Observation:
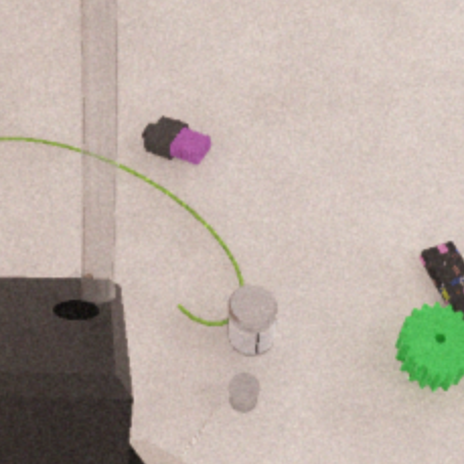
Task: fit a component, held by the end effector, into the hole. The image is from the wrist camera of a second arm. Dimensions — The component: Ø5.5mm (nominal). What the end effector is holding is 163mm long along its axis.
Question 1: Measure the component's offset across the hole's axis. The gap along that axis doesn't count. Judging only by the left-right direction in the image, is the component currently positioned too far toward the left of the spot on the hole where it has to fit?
No
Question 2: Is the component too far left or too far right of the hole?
right
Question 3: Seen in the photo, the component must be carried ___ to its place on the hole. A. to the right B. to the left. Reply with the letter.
B
